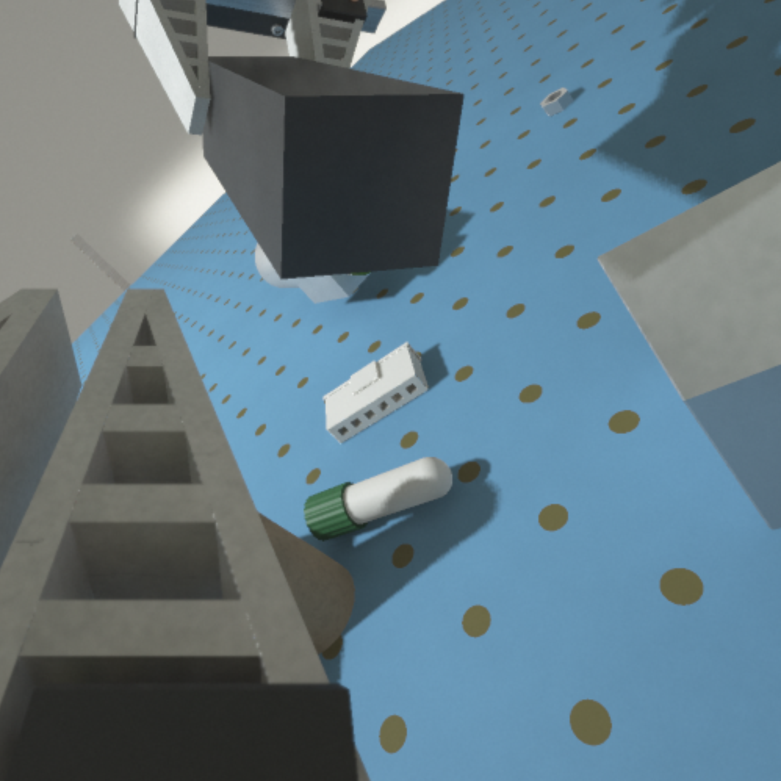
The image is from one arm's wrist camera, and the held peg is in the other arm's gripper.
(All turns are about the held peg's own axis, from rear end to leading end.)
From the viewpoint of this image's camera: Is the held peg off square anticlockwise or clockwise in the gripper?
Anticlockwise
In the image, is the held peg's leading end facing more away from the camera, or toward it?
Toward
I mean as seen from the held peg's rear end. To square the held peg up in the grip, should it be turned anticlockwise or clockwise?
Anticlockwise
